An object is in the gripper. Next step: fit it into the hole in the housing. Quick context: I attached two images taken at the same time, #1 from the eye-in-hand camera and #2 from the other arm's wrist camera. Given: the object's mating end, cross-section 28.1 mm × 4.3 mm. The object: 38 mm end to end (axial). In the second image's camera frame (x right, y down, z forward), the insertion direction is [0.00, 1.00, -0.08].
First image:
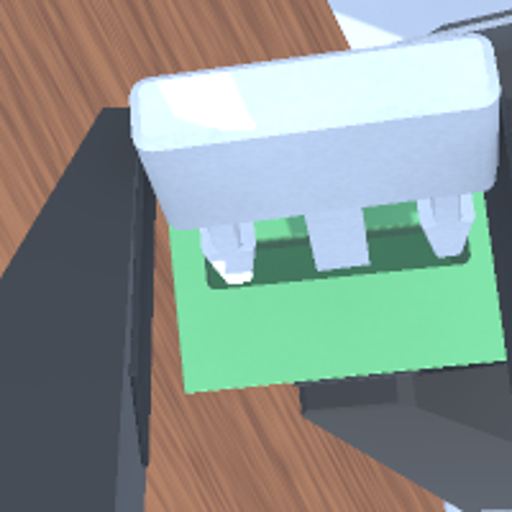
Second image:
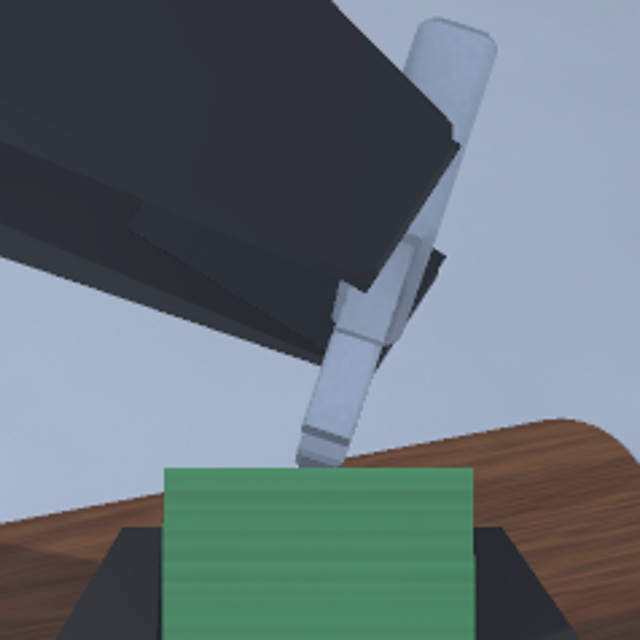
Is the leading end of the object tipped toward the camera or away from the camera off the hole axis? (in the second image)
Toward
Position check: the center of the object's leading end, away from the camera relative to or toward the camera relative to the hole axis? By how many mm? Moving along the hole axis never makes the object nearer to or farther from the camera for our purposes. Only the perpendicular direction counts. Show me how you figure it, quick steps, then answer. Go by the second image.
Leading end at [317, 466], hole at [316, 501]
Gap along the axis ≈ 3.1 mm
Pushed straight in, it lands at [317, 500]
Its miss has a component of 0.5 px toward the camera
Scale that way ≈ 1.55 px/mm
Offset = 0.5 / 1.55 = 0.3 mm
Answer: Toward, 0.3 mm
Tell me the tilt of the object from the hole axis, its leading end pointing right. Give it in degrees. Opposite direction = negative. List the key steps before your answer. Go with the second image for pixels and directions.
Leading end at [317, 466]
30 mm back along its center line: [414, 175]
If it were straight, that would be at [315, 149]
The difference has a component of 99.9 px right
At about 10.63 px/mm, that's 99.9 / 10.63 = 9.4 mm
Its back end leans asin(9.4 / 30) = 18° that way, so its leading end points left
Answer: -18
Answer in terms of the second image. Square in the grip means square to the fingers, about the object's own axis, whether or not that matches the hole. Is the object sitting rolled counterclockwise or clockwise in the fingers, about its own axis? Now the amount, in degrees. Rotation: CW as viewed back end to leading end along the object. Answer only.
Counterclockwise, 4°
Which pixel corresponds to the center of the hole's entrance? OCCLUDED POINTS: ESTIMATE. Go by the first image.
[336, 253]
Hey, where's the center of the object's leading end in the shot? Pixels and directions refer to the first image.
[341, 250]
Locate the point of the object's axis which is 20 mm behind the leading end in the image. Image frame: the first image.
[327, 173]
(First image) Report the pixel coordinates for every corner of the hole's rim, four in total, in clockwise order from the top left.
[202, 244], [466, 217], [471, 263], [207, 290]
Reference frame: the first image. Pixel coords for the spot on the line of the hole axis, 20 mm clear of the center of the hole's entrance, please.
[346, 239]
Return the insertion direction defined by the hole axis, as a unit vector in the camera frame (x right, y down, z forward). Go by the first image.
[0.02, 0.13, 0.99]
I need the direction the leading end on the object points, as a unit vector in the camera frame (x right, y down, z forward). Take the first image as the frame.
[0.13, 0.43, 0.90]
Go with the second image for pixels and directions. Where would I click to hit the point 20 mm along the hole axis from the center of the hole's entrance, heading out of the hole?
[315, 288]
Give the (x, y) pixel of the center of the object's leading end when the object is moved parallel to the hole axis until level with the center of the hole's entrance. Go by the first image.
[340, 252]
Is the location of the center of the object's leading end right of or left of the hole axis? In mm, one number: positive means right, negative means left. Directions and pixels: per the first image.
0.3
